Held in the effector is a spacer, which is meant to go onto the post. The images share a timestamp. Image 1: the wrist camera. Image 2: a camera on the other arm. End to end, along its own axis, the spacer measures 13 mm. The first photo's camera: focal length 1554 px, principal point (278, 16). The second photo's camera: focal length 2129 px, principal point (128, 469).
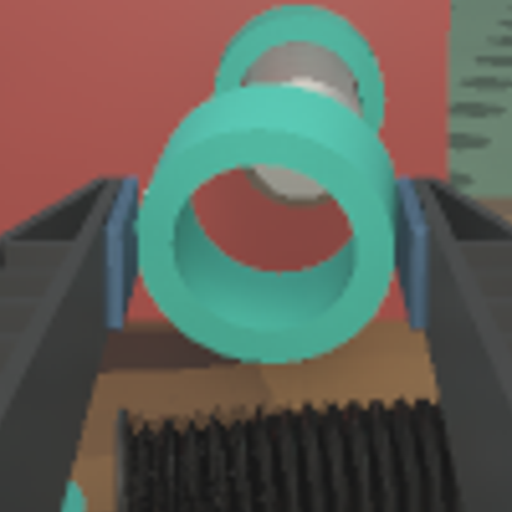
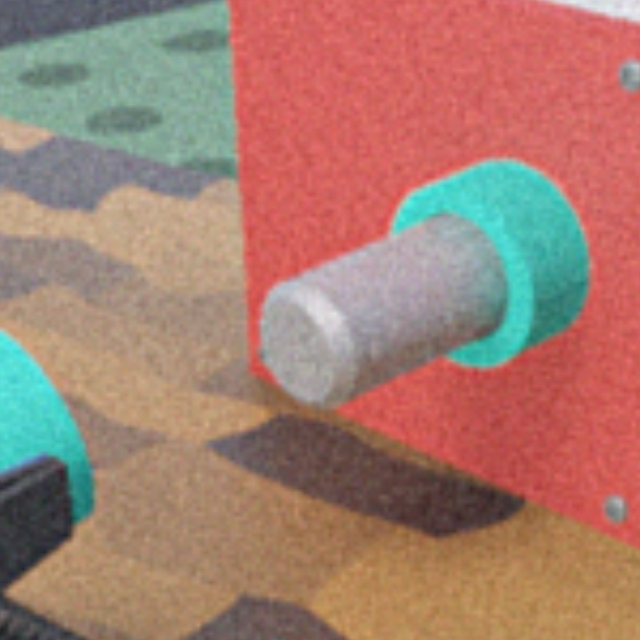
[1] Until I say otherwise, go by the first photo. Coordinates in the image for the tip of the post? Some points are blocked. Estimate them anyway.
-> (302, 147)

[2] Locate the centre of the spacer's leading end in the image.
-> (276, 196)

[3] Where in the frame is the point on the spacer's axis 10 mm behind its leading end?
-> (266, 236)

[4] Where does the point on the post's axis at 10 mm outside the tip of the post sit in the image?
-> (303, 164)

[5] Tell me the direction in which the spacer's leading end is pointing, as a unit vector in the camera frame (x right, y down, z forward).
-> [0.10, -0.33, 0.94]

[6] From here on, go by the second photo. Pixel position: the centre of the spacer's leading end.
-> (33, 423)

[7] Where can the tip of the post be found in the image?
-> (296, 351)

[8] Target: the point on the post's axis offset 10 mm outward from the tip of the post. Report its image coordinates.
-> (242, 376)

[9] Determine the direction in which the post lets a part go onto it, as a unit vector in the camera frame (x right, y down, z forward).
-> [0.77, -0.36, 0.52]

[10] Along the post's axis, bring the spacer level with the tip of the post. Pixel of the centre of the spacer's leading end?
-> (277, 314)

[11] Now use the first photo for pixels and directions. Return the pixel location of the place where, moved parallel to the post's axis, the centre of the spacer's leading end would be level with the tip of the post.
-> (277, 116)

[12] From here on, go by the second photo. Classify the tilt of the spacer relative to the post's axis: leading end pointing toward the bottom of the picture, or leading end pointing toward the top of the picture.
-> up

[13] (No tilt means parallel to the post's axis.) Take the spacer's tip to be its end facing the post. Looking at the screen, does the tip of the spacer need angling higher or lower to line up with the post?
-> Lower

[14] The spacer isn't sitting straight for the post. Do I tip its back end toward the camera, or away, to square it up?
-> Toward
